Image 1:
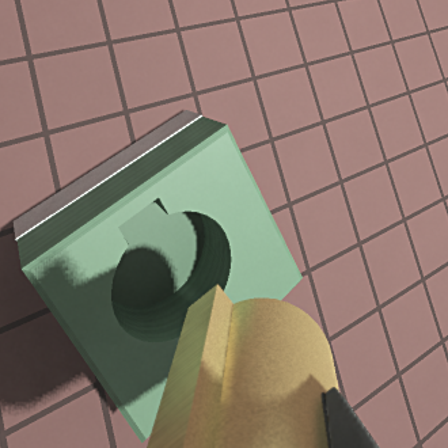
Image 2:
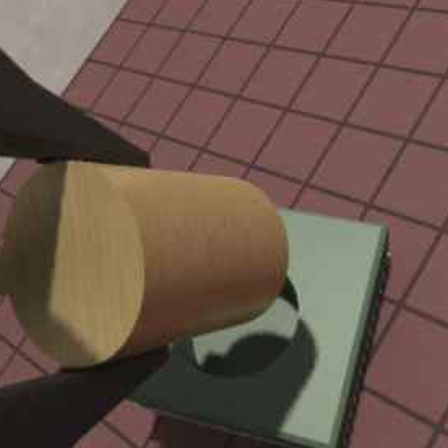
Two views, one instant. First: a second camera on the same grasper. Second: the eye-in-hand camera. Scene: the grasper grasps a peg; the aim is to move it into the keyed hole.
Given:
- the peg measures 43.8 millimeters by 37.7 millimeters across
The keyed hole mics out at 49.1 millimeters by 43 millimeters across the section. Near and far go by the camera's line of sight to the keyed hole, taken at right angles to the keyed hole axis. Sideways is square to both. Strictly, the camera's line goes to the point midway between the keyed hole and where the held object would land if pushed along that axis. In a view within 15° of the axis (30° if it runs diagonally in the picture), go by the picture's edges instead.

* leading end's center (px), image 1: (262, 368)
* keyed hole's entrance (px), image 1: (175, 275)
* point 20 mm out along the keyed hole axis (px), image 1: (199, 304)
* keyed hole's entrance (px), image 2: (233, 313)
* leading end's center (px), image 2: (224, 252)
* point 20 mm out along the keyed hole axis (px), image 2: (217, 291)
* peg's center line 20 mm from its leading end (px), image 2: (172, 256)
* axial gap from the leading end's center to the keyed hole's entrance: 45.7 mm
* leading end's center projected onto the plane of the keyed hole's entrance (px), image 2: (261, 310)
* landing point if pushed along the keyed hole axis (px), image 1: (193, 287)
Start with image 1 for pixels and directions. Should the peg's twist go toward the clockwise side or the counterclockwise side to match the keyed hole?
clockwise
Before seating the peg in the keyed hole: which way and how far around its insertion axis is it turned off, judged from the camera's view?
counterclockwise 11°
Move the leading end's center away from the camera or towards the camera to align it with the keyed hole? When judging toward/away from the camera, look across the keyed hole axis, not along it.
towards
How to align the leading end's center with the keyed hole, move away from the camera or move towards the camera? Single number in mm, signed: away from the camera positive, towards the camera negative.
-9.0
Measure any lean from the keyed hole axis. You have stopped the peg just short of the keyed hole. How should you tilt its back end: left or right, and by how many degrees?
Right, 27°
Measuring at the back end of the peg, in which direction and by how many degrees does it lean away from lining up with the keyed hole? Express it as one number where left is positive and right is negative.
+27°
